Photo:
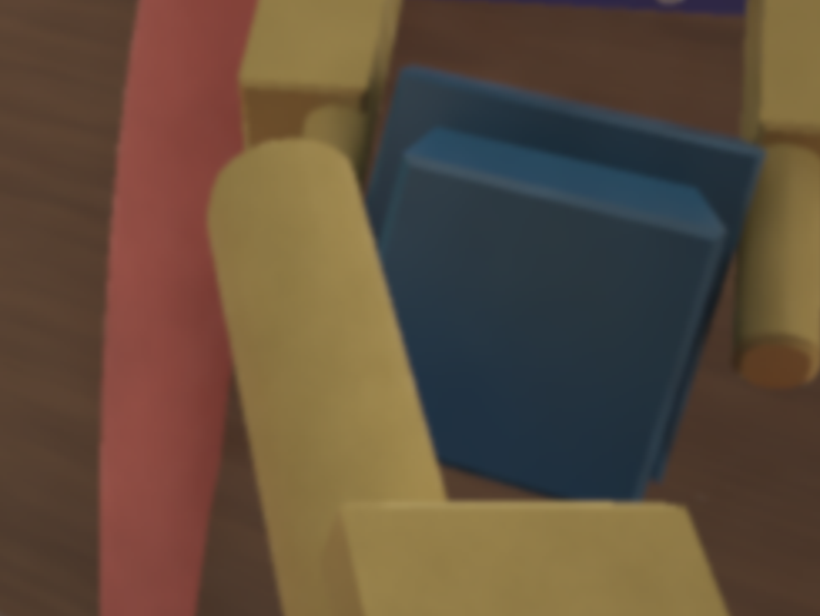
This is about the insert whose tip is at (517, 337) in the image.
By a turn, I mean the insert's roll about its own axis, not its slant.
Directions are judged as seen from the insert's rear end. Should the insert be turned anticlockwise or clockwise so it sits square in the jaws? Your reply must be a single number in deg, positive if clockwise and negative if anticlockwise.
9
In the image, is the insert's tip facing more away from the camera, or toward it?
Toward
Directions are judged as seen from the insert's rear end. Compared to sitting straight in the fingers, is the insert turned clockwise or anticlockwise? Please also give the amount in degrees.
Anticlockwise, 9 degrees
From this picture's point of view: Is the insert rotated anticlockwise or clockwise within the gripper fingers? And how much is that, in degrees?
Clockwise, 9 degrees
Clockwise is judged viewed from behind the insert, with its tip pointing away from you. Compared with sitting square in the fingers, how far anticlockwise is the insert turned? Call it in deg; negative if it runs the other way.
9
